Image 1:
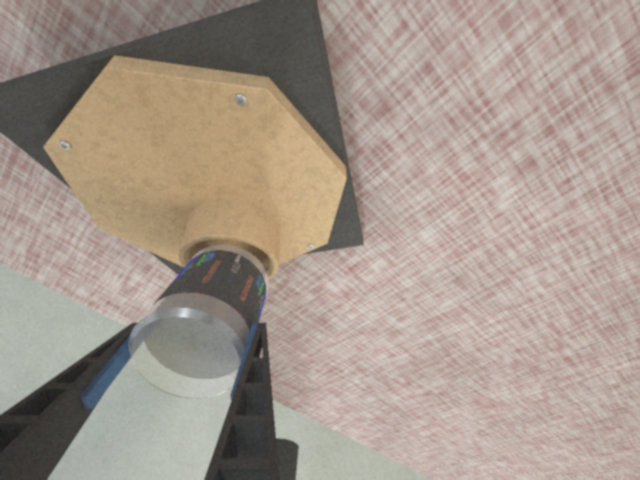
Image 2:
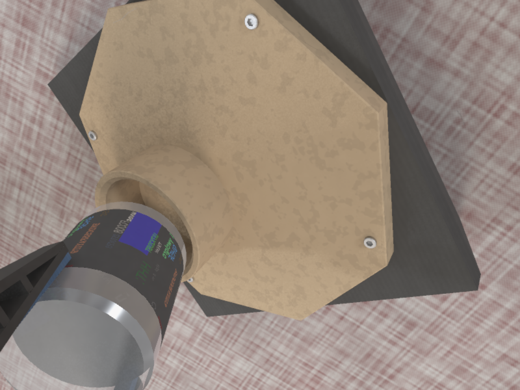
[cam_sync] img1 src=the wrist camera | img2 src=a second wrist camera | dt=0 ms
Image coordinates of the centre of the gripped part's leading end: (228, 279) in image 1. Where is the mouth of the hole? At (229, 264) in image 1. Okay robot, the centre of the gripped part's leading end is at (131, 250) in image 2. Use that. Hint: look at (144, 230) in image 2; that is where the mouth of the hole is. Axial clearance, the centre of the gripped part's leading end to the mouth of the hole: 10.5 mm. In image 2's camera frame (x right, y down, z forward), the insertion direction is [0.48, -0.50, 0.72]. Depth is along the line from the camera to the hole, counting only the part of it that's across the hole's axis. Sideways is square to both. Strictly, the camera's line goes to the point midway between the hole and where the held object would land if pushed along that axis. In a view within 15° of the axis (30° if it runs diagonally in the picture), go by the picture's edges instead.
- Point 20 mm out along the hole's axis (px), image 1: (223, 300)
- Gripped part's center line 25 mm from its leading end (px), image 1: (212, 310)
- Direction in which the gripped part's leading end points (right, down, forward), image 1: [0.00, -0.39, 0.92]
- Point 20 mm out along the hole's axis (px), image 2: (104, 262)
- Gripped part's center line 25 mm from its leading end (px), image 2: (108, 292)
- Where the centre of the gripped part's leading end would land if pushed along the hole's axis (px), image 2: (150, 234)
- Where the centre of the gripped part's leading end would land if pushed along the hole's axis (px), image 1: (231, 261)
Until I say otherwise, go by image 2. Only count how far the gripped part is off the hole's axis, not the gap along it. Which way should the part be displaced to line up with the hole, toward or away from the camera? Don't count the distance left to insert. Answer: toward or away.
away
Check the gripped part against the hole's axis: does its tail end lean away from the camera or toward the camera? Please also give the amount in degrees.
28.7 degrees toward
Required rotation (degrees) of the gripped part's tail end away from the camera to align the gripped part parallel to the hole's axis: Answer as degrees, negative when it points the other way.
+28.7
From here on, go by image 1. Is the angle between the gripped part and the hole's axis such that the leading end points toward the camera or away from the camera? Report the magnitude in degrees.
29.3 degrees away
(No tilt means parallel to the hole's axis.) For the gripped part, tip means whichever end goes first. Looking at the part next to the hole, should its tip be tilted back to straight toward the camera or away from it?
Its tip should be tilted back toward the camera.
